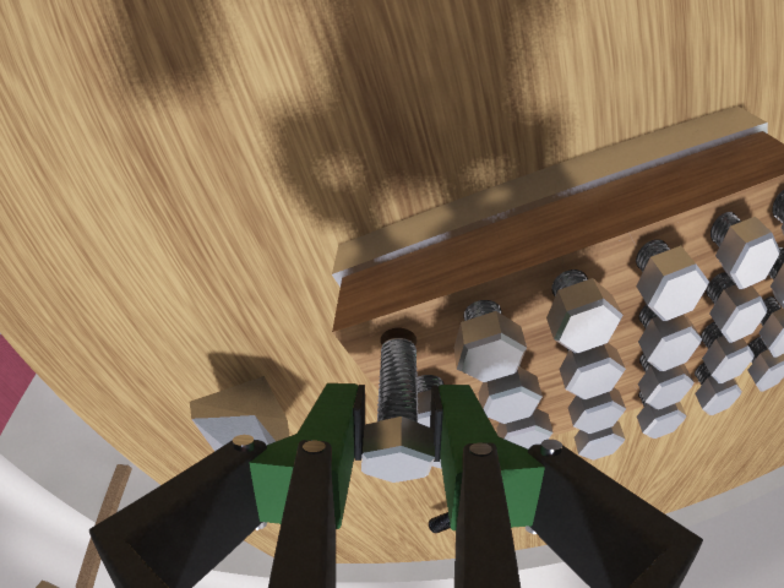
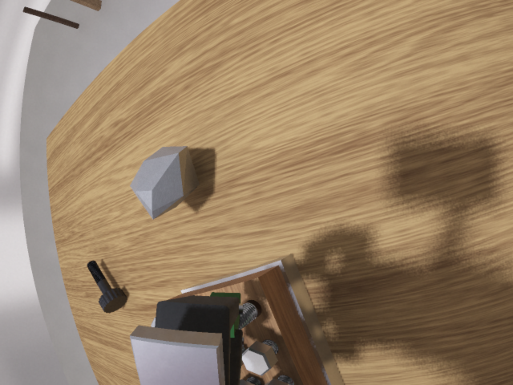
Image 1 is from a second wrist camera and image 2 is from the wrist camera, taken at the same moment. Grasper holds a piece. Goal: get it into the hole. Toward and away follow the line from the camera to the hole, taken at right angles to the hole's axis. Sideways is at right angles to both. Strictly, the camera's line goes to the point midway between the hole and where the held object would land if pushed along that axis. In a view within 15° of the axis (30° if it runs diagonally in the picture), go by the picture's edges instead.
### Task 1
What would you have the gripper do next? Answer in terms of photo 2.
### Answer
It's lined up and straight, so push it straight in.
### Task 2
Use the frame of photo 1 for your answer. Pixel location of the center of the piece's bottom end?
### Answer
(398, 349)
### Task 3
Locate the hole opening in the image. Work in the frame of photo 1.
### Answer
(398, 340)
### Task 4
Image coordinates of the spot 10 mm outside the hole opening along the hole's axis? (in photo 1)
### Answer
(398, 363)
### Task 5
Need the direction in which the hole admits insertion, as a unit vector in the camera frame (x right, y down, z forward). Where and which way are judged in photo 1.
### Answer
[0.02, -0.62, 0.79]
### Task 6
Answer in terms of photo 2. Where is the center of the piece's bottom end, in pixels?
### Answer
(250, 310)
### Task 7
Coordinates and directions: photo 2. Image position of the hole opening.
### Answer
(253, 308)
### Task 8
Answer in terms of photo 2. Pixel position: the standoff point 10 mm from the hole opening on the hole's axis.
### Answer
(245, 314)
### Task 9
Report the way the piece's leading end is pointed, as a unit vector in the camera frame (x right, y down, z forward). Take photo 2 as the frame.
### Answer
[0.49, 0.00, 0.87]
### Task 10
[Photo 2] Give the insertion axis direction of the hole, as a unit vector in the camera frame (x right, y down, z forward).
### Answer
[0.49, 0.00, 0.87]
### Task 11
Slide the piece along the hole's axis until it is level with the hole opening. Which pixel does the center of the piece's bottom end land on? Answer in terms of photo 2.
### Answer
(253, 308)
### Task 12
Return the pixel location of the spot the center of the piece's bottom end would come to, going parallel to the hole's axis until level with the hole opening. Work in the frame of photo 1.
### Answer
(398, 341)
